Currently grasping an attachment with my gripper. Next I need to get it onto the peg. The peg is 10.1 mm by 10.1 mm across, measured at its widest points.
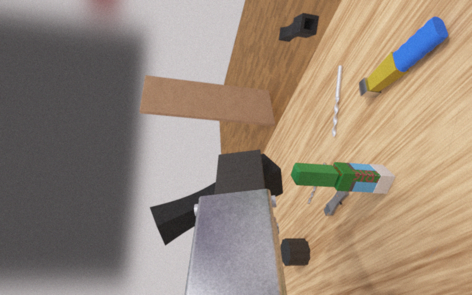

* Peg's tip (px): (293,173)
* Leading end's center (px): (273,173)
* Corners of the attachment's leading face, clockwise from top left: (263,152), (281,168), (283,194), (266,177)
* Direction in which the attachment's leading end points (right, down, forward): [0.88, -0.36, 0.30]
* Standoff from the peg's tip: 15.6 mm
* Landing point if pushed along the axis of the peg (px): (298,174)
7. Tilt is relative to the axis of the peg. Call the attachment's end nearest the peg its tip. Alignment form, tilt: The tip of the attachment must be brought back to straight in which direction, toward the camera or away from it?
The tip must be brought back 4.3° toward the camera.
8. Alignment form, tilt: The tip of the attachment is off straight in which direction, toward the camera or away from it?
The tip is off straight by 4.3° away from the camera.
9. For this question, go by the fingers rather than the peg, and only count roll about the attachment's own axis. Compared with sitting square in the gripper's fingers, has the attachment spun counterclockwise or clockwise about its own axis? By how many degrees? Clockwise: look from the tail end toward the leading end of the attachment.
0.0°
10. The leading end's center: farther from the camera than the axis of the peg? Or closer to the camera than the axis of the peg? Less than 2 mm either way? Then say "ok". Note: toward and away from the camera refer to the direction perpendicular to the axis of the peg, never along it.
Closer
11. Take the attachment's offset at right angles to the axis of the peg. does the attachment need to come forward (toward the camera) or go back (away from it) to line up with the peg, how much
back, 6.1 mm
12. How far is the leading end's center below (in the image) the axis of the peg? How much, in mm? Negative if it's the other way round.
+0.3
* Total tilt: 26.2°
